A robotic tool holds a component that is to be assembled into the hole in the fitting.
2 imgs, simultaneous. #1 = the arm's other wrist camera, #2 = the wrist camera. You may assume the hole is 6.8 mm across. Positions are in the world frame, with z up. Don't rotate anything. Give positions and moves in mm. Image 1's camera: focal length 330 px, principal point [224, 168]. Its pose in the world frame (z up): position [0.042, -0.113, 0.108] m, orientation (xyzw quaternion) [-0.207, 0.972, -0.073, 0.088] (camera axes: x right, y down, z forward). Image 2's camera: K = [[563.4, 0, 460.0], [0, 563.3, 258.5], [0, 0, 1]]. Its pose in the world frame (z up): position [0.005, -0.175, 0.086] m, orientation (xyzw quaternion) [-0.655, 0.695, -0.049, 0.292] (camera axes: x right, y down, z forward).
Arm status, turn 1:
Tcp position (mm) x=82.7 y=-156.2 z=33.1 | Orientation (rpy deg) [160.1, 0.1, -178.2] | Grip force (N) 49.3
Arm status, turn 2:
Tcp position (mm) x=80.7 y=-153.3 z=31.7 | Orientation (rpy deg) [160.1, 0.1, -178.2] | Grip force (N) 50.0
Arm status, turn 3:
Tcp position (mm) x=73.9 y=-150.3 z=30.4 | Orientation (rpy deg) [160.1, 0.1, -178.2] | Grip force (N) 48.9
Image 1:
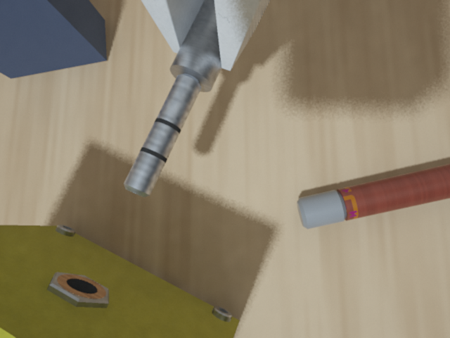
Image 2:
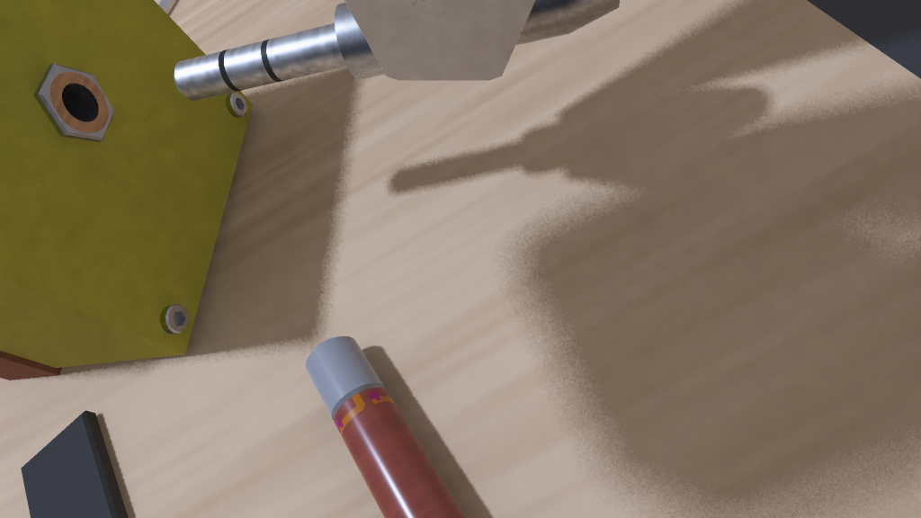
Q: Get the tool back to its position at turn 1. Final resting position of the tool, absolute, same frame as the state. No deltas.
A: x=82.7 y=-156.2 z=33.1
